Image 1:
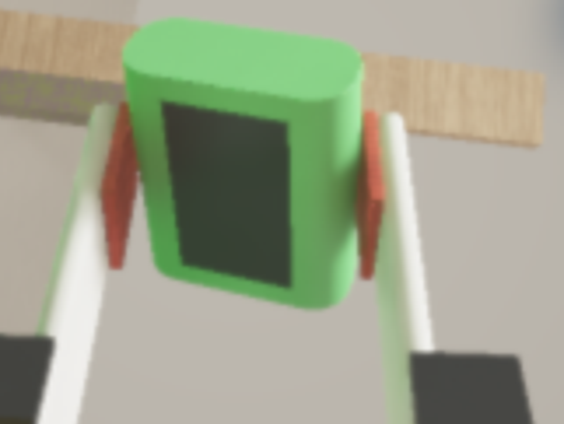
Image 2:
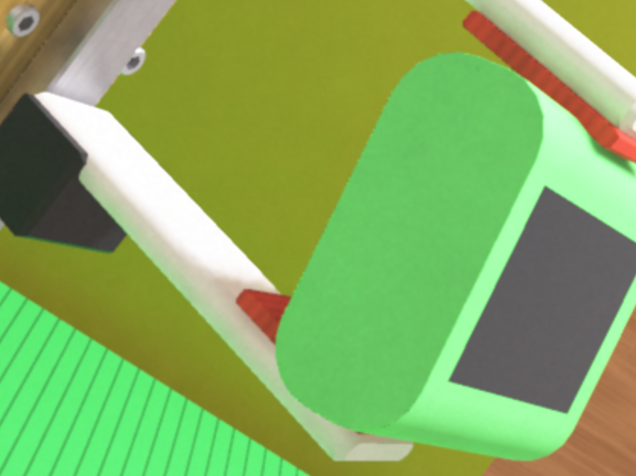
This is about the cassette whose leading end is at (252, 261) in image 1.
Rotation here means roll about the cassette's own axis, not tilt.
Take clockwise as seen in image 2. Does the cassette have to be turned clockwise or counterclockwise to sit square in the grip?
Clockwise
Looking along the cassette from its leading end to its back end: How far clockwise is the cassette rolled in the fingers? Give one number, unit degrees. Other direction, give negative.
-16.6
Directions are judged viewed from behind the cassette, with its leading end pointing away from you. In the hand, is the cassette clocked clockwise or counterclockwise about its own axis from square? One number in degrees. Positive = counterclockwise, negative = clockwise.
-16.6
